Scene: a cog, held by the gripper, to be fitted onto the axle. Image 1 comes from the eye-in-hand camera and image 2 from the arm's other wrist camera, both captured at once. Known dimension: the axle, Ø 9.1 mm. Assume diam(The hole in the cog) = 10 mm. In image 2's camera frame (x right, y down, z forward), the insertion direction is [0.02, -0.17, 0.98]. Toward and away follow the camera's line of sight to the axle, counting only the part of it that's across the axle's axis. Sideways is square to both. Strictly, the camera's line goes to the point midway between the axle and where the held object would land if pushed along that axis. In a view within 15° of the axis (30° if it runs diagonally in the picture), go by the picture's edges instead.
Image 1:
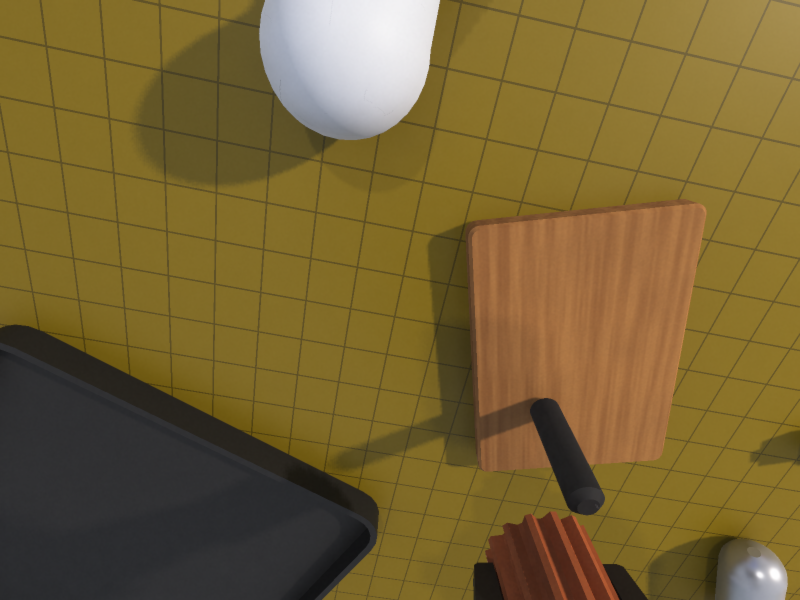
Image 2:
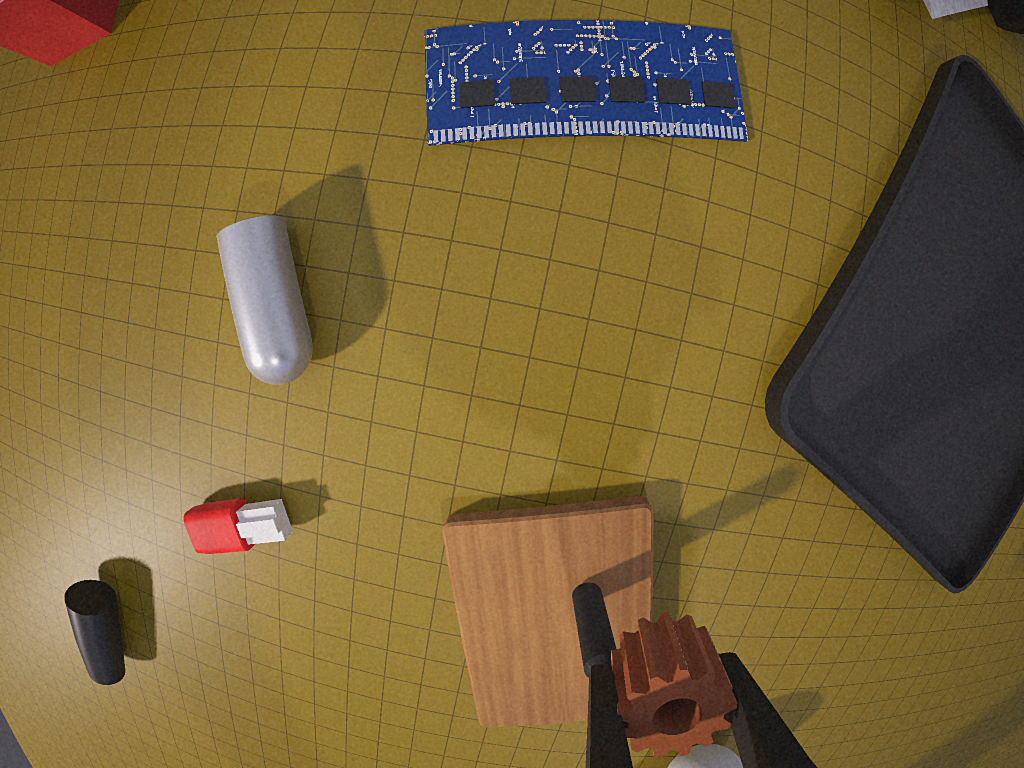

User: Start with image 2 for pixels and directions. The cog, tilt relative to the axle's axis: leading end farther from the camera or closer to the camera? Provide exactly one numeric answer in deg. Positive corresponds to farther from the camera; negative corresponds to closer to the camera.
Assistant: 7
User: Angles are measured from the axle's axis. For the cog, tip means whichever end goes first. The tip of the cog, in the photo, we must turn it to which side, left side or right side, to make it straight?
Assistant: left
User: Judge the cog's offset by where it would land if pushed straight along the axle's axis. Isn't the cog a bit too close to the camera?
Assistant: Yes
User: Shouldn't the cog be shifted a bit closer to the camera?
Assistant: No
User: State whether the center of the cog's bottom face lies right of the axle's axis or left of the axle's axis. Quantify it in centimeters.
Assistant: 1.44 cm right
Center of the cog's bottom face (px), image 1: [535, 542]
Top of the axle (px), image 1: [588, 507]
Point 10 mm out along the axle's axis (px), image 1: [606, 546]
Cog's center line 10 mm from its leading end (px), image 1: [551, 588]
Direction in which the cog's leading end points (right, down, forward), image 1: [-0.09, -0.50, 0.86]
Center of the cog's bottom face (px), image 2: [661, 655]
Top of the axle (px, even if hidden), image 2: [603, 672]
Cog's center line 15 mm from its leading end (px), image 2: [671, 693]
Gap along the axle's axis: 0.36 cm
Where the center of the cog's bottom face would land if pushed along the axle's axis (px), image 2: [658, 645]
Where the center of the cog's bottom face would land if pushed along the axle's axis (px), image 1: [531, 529]
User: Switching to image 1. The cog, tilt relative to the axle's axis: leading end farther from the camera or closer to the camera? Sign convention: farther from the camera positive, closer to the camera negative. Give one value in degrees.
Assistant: -8
